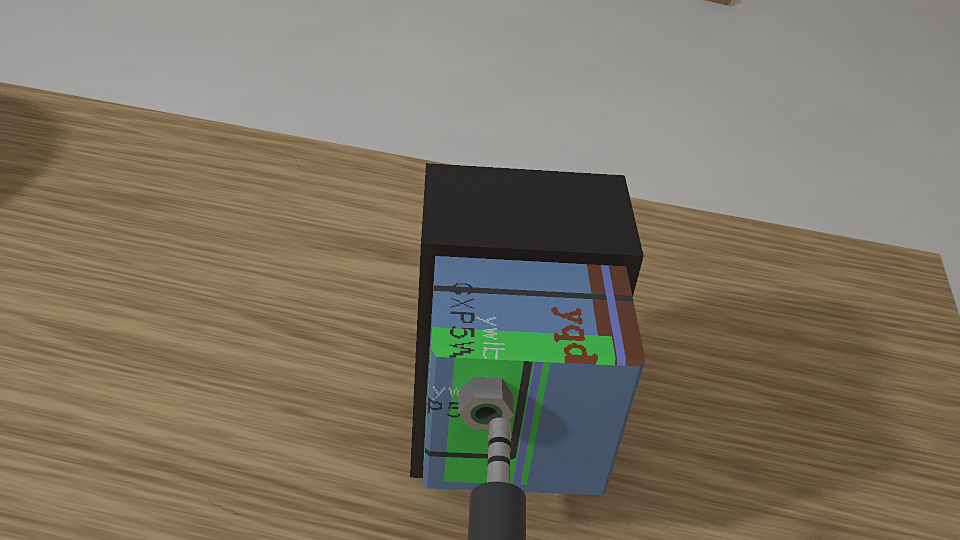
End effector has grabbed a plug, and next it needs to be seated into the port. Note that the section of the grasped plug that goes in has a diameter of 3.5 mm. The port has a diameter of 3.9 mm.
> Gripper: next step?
Swing the plug's tail end 3° right and 2° closer to the camera, pivoting on its tip. Move the plug 2.3 mm left and 8.6 mm farther from the camera. Then guide it straight in.
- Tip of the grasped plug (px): (500, 421)
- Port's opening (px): (486, 413)
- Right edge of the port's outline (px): (497, 413)
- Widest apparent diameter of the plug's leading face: 15 px
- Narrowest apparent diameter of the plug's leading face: 9 px
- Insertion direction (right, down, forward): [-0.01, -0.66, 0.75]
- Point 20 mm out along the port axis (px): (488, 511)
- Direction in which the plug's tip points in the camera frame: [0.04, -0.69, 0.73]
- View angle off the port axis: 51°
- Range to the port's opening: 15.6 cm
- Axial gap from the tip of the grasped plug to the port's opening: 8.8 mm
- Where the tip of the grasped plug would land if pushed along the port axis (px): (498, 380)
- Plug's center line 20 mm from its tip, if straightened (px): (503, 530)
